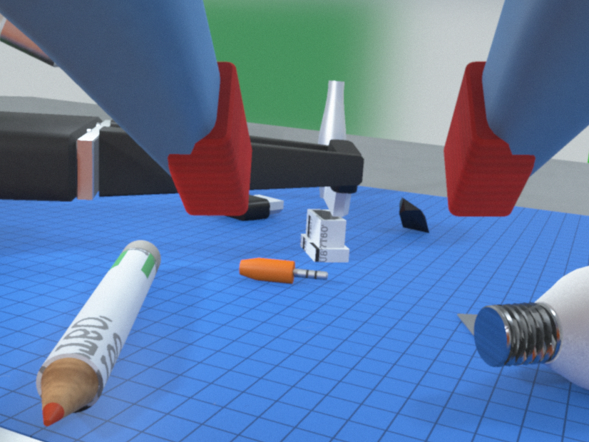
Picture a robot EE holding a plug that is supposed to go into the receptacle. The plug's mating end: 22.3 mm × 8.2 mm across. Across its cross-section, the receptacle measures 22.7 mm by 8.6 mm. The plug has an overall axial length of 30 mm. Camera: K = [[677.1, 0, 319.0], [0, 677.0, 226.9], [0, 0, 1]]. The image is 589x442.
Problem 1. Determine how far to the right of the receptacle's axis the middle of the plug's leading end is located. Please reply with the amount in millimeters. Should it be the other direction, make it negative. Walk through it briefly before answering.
Lower end at [336, 207], receptacle at [326, 214]
Gap along the axis ≈ 3.5 mm
Pushed straight in, it lands at [335, 214]
Its miss has a component of 9.4 px to the right
Scale that way ≈ 2.09 px/mm
Offset = 9.4 / 2.09 = 4.5 mm
Answer: 4.5
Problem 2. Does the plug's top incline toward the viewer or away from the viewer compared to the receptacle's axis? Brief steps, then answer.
If it were straight, the plug would be seen about 80° from end-on
It's seen about 69° from end-on
Its top leans 80 - 69 = 11° toward the viewer, so its lower end points away from the viewer
Answer: Toward
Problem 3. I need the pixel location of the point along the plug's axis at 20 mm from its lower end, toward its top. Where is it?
[342, 168]
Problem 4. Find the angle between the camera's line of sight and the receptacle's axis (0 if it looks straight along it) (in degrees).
79 degrees
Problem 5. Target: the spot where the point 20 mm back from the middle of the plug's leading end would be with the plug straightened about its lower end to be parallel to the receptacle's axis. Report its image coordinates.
[339, 166]
